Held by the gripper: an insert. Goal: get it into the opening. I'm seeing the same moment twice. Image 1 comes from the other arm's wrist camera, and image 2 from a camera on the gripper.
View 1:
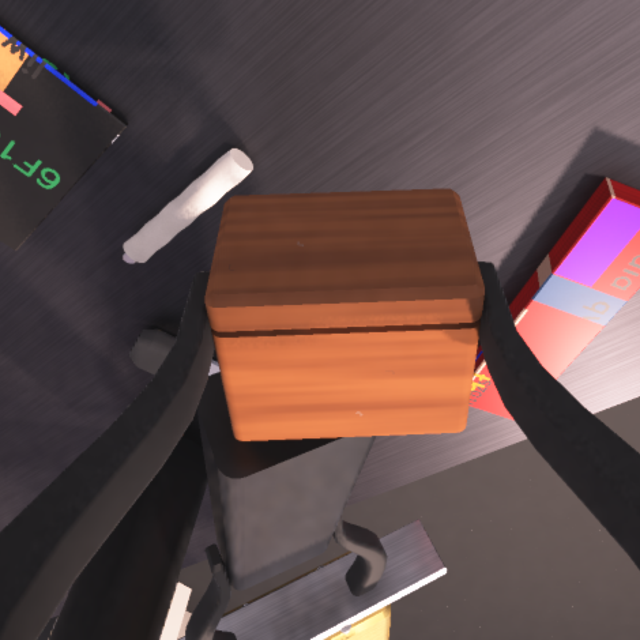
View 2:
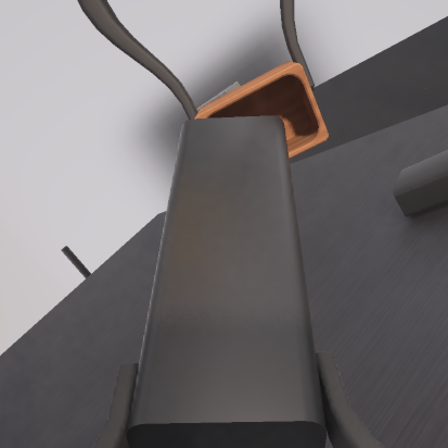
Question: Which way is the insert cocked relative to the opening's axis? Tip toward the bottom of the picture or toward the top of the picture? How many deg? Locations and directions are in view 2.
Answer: 17 deg up
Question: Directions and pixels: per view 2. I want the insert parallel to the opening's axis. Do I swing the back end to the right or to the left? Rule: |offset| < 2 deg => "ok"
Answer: ok
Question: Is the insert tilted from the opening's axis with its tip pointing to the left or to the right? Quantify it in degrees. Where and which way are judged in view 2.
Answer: 0 deg
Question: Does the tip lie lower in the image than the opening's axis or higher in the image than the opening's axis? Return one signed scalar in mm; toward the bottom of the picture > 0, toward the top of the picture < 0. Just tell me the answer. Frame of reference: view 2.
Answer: +5
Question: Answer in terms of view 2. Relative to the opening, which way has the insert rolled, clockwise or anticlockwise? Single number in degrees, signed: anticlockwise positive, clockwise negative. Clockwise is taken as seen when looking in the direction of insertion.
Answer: -23
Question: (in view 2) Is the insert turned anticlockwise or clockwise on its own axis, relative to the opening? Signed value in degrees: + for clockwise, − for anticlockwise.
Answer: +23
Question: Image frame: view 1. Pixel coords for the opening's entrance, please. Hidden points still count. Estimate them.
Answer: (348, 376)
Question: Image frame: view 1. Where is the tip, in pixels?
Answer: (292, 399)
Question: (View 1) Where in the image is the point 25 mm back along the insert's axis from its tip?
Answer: (286, 442)
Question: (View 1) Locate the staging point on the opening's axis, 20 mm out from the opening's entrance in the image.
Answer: (350, 438)
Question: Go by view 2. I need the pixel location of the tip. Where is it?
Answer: (233, 147)
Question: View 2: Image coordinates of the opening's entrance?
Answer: (261, 128)
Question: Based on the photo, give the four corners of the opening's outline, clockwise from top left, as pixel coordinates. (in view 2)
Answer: (199, 121), (297, 69), (323, 136), (229, 182)
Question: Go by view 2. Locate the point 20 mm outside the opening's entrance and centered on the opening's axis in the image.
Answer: (264, 136)
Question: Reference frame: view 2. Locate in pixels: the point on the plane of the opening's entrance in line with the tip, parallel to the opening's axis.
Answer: (233, 144)
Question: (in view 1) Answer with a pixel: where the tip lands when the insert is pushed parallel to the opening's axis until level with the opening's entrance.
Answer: (289, 376)
